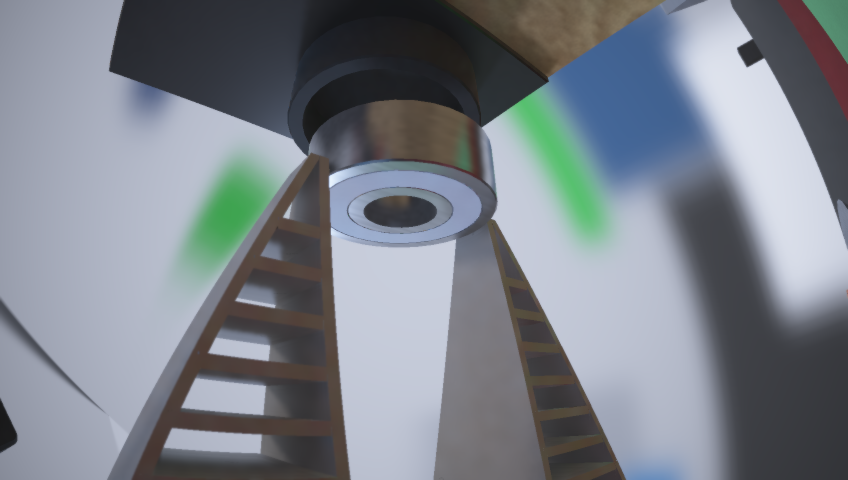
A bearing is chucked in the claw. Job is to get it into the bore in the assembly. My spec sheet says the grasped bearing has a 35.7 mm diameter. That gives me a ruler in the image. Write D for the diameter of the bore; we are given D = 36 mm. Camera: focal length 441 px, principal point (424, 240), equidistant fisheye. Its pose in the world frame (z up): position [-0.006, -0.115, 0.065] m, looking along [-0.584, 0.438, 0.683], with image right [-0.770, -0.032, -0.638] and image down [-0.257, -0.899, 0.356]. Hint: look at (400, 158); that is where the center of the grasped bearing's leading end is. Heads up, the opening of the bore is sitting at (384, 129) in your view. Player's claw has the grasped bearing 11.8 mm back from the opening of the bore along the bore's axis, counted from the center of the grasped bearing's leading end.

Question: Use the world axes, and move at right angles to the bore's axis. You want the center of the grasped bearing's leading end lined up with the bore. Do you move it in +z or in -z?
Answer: +z
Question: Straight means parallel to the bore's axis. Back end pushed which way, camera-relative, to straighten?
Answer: Toward the camera.
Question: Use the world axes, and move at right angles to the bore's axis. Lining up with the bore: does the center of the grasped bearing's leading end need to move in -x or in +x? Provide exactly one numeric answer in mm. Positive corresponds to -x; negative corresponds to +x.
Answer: 0.2
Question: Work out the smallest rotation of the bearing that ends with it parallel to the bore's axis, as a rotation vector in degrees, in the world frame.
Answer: [3, 0, 2]
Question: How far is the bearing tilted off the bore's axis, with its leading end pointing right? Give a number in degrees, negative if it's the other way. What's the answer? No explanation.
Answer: 0
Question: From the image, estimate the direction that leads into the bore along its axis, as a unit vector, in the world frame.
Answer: [0.00, 1.00, 0.00]
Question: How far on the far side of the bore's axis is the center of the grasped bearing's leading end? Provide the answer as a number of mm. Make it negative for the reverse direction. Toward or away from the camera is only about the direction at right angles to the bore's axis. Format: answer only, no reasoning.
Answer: -5.0
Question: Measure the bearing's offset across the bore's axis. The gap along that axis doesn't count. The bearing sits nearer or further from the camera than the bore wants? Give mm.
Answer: Nearer, 5.0 mm.
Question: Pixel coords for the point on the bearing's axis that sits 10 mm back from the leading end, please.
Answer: (400, 204)
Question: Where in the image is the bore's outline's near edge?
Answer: (383, 68)
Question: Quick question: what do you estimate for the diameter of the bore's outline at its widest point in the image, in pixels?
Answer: 163 px
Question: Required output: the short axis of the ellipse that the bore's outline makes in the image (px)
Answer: 106 px
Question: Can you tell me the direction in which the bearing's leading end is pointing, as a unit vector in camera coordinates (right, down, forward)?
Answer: [-0.02, -0.93, 0.38]
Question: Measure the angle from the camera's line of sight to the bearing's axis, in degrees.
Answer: 57°
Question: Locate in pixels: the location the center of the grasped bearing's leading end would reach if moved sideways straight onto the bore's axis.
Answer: (382, 173)
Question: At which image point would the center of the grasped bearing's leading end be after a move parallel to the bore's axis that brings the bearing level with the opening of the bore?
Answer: (400, 114)
